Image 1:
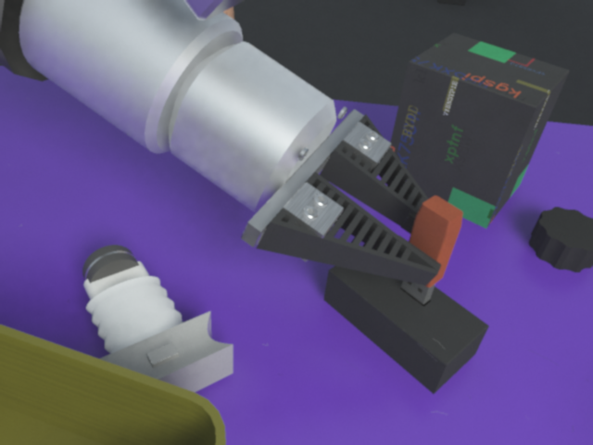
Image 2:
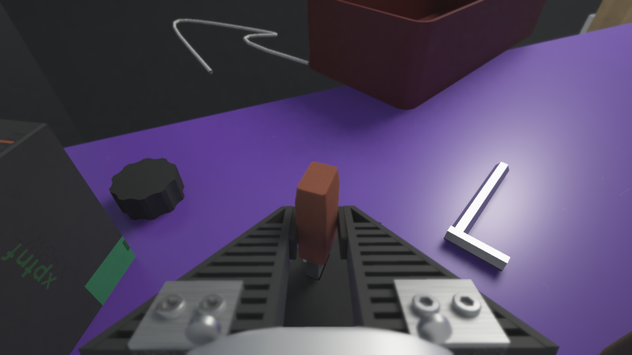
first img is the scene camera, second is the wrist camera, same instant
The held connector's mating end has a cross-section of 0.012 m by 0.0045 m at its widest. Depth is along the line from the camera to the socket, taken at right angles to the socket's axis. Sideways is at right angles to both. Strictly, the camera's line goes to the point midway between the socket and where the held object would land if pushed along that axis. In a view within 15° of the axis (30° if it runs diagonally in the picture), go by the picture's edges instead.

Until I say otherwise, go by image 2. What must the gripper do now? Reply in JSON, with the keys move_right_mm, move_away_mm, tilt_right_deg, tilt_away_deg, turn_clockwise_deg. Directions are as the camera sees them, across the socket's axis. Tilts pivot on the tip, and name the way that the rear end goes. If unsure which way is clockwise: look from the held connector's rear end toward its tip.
{"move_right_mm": 0.2, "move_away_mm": 0.2, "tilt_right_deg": 0, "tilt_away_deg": 0, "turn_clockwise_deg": 0}
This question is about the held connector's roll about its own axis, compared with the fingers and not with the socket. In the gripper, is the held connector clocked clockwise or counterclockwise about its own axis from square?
Clockwise
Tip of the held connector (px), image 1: (415, 293)
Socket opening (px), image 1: (415, 294)
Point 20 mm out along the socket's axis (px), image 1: (426, 260)
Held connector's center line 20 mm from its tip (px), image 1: (426, 258)
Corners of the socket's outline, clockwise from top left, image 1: (399, 288), (407, 282), (431, 300), (423, 306)
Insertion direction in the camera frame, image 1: [-0.08, 0.75, 0.65]
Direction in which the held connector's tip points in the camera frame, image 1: [-0.07, 0.75, 0.65]
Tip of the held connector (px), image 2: (318, 264)
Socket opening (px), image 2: (318, 264)
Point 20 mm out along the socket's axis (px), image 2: (318, 232)
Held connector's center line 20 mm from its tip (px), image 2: (318, 232)
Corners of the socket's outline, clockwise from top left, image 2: (318, 249), (330, 253), (319, 280), (306, 276)
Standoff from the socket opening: 0.4 mm
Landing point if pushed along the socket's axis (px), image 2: (318, 265)
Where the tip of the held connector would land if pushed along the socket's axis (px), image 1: (415, 294)
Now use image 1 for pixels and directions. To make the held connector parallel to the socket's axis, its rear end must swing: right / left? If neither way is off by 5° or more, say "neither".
neither
